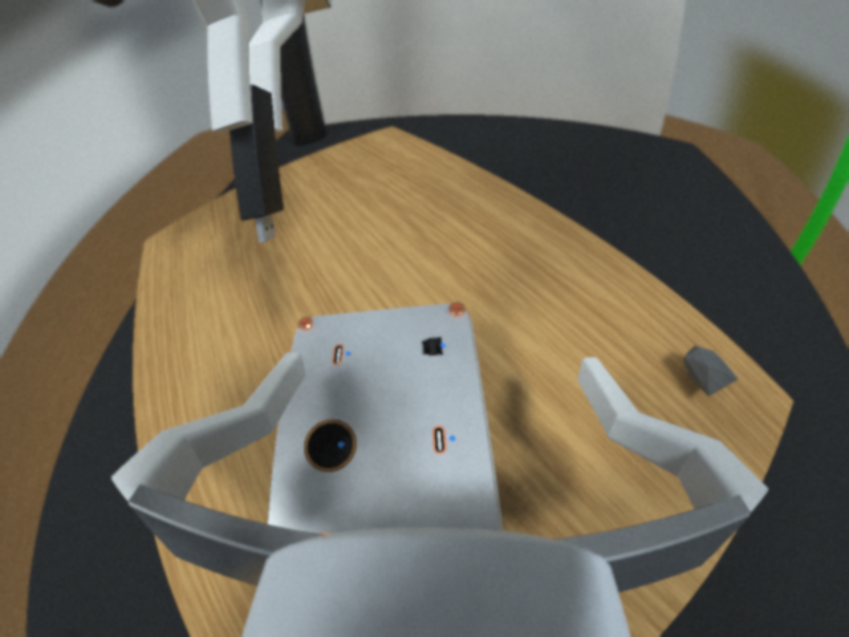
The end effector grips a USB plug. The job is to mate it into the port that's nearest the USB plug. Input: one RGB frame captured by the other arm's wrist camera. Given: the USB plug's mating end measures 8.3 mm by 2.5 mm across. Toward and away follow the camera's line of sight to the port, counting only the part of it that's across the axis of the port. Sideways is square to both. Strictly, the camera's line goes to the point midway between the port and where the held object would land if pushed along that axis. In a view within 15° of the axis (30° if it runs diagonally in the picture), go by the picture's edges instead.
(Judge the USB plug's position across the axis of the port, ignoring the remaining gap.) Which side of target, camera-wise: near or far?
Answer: Far.

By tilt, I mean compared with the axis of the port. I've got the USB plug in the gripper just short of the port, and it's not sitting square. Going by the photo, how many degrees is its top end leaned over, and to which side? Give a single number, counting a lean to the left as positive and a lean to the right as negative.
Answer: -14°

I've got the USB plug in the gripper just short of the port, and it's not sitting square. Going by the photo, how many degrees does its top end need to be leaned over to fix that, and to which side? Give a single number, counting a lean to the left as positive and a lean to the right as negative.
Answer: 14°

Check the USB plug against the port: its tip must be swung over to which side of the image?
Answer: Right

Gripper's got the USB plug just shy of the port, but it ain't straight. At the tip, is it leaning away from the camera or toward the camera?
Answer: Toward

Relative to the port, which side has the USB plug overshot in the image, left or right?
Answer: Left

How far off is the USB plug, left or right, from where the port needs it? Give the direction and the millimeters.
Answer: 4.2 mm left

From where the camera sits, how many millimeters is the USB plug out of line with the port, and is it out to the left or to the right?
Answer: 4.2 mm, to the left
